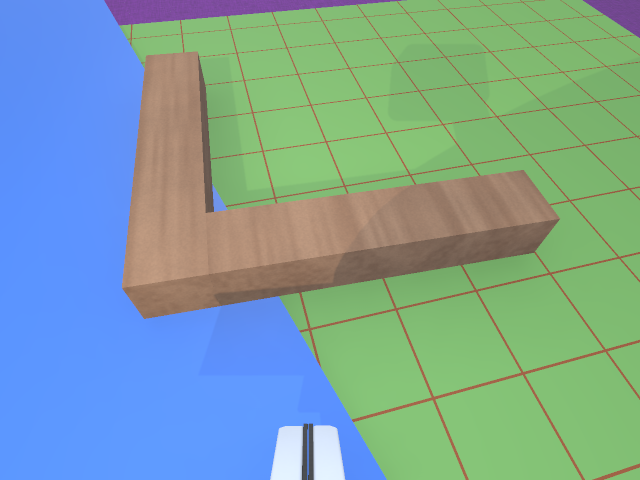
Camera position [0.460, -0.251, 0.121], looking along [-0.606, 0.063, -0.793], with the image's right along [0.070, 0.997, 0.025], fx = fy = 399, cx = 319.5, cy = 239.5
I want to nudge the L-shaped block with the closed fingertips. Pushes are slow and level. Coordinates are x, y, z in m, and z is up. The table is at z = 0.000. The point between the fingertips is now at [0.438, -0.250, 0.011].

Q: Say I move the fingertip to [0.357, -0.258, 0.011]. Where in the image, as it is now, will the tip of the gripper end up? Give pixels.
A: [273, 201]

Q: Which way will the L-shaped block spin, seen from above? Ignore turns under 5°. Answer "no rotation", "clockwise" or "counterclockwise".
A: no rotation
